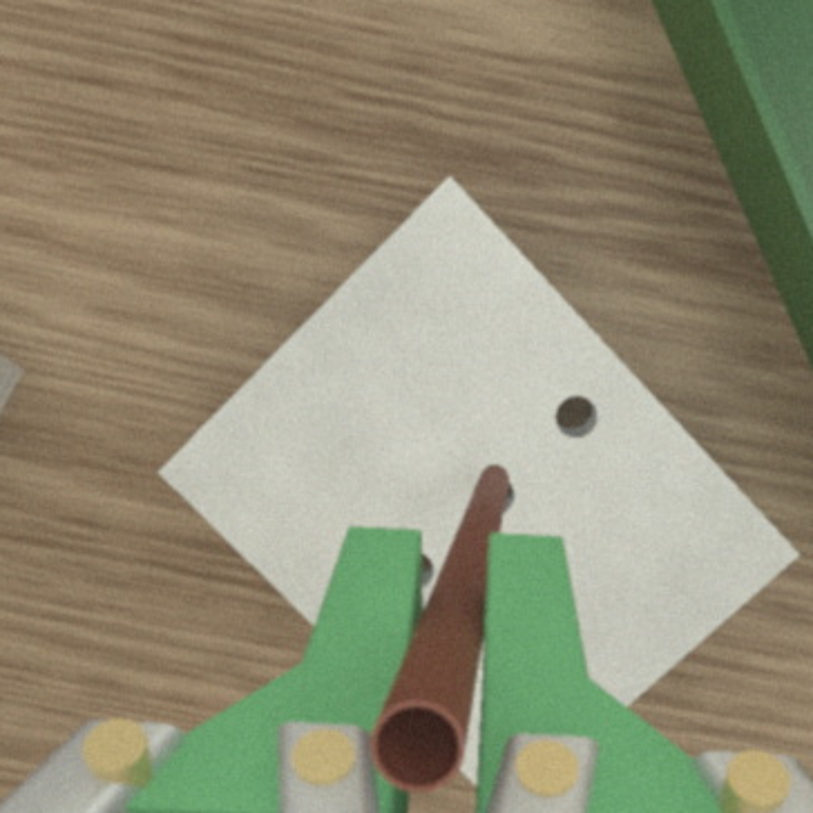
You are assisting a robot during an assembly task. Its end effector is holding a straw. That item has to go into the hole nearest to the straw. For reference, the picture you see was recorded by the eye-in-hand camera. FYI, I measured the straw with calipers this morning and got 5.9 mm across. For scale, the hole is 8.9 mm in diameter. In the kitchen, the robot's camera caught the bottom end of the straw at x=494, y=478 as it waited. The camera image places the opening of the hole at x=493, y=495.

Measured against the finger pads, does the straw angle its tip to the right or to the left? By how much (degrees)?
1° right

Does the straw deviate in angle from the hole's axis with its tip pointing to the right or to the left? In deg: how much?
1° right

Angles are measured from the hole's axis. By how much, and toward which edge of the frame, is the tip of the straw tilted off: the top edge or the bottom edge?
3° toward the bottom edge

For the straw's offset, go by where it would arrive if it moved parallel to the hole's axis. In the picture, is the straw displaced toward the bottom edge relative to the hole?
No

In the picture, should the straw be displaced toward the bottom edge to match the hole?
Yes

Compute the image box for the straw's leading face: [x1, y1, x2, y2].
[479, 464, 508, 493]

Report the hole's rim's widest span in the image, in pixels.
42

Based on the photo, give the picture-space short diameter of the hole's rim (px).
41

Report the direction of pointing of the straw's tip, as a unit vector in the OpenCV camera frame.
[0.05, -0.17, 0.98]

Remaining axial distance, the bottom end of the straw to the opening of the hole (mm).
Unclear when looking along the axis: probably 1 to 27 mm. A look from the side would settle it.

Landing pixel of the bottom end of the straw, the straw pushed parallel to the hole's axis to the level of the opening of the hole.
x=494, y=471

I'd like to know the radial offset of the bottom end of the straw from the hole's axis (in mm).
5.0
